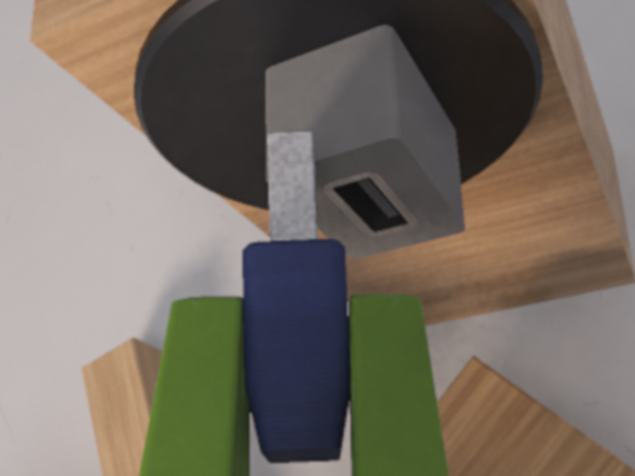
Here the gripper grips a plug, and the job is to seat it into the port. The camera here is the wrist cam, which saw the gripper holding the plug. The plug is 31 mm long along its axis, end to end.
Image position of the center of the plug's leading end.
(292, 157)

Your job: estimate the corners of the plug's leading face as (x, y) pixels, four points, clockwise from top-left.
(267, 131), (312, 129), (315, 181), (275, 182)

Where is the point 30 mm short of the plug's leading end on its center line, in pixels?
(302, 442)

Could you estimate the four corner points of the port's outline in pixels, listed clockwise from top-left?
(331, 187), (369, 176), (409, 223), (374, 232)

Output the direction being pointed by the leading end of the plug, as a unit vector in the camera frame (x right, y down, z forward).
[-0.04, -0.97, 0.23]

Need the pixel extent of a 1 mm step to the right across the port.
8.4

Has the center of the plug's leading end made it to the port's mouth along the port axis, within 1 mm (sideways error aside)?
yes

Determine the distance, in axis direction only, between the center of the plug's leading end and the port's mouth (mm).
0.9 mm

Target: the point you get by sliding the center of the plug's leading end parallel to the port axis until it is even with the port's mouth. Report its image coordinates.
(292, 150)

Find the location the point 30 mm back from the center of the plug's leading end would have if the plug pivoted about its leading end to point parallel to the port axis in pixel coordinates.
(298, 435)

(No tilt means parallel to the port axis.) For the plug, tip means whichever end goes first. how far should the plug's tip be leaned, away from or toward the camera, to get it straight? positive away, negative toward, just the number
+7°

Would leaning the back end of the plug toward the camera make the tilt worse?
No

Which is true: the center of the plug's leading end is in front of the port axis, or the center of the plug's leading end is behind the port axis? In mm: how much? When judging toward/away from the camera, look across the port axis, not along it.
in front, 12.3 mm

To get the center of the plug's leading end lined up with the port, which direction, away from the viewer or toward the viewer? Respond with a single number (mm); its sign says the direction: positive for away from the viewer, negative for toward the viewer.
12.3

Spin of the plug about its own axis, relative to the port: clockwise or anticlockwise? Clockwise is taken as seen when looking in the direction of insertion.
clockwise

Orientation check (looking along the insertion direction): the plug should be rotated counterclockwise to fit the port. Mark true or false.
True
